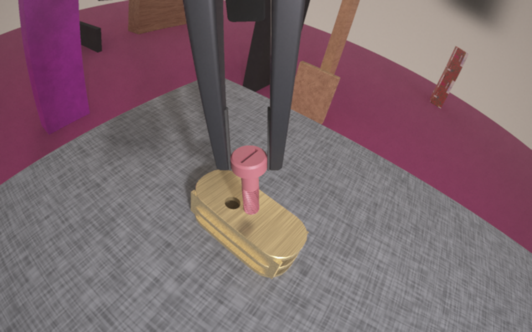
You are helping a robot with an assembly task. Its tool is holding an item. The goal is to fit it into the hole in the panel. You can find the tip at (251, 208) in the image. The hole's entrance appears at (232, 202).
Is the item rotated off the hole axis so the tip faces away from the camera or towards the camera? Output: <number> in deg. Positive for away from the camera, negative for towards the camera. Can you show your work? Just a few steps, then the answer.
Tip at (251, 208)
30 mm back along its center line: (249, 174)
If it were straight, that would be at (260, 174)
The difference has a component of 0.9 px towards the camera
At about 1.26 px/mm, that's 0.9 / 1.26 = 0.7 mm
Its rear end leans asin(0.7 / 30) = 1° that way, so its tip points away from the camera
So: +1

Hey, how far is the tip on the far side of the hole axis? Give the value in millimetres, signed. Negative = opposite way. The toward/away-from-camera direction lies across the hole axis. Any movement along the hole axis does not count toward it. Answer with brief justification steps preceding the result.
Tip at (251, 208), hole at (232, 202)
Gap along the axis ≈ 8.5 mm
Pushed straight in, it lands at (249, 217)
Its miss has a component of 9.9 px towards the camera
Scale that way ≈ 1.18 px/mm
Offset = 9.9 / 1.18 = 8.4 mm
So: -8.4

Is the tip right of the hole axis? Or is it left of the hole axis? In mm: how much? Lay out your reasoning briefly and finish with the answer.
Tip at (251, 208), hole at (232, 202)
Gap along the axis ≈ 8.5 mm
Pushed straight in, it lands at (249, 217)
Its miss has a component of 19.3 px right
Scale that way ≈ 1.53 px/mm
Offset = 19.3 / 1.53 = 12.6 mm
So: Right, 12.6 mm

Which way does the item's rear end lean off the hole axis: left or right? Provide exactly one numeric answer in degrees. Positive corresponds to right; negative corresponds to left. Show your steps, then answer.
Tip at (251, 208)
30 mm back along its center line: (249, 174)
If it were straight, that would be at (260, 174)
The difference has a component of 11.2 px left
At about 1.84 px/mm, that's 11.2 / 1.84 = 6.1 mm
Its rear end leans asin(6.1 / 30) = 12° that way, so its tip points right
So: -12

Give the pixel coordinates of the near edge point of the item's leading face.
(250, 215)

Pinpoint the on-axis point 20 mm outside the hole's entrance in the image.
(236, 182)

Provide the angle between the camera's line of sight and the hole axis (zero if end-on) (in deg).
40 deg
